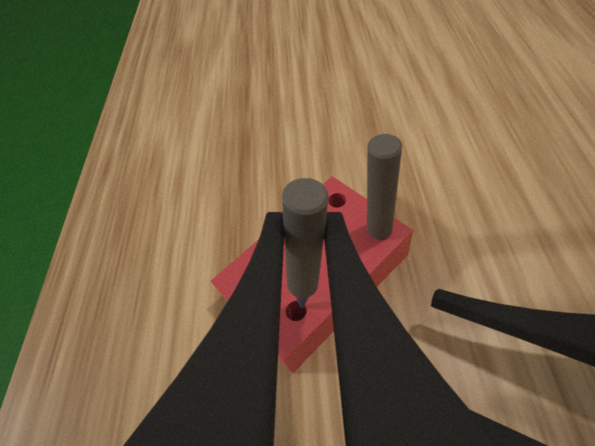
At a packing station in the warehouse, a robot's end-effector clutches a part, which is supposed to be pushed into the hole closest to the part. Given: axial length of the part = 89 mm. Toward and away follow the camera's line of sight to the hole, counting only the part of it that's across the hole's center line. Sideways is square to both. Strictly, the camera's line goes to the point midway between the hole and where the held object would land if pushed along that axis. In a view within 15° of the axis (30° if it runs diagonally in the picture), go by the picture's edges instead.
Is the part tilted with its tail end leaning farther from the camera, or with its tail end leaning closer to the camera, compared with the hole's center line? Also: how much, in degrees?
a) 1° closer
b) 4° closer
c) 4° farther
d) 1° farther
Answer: b

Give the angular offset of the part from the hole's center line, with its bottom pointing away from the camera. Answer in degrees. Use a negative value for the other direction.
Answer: 4

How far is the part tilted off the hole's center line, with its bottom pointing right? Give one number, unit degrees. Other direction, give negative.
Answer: -8

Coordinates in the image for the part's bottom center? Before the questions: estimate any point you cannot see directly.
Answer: x=302, y=306

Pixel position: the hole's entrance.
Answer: x=296, y=310

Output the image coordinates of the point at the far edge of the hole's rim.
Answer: x=292, y=301

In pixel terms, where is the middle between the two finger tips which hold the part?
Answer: x=304, y=222

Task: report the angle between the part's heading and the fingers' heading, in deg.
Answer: 66°

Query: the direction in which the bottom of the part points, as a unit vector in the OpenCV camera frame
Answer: [0.00, 0.53, 0.85]

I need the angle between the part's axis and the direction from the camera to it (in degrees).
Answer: 21°

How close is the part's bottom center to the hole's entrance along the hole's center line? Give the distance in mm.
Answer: 0.3 mm

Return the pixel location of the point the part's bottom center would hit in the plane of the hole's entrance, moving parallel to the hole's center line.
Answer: x=302, y=306

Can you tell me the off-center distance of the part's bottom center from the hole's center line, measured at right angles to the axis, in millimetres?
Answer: 3.6 mm
